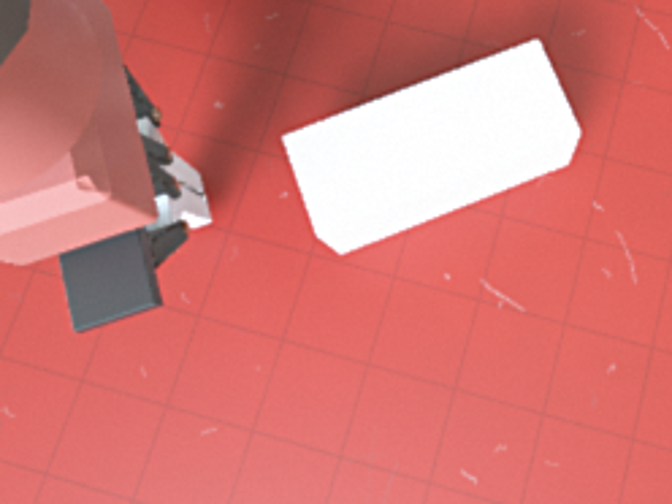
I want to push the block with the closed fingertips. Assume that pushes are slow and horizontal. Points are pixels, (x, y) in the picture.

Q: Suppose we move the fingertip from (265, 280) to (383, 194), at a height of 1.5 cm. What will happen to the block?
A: It slides along with almost no turn.
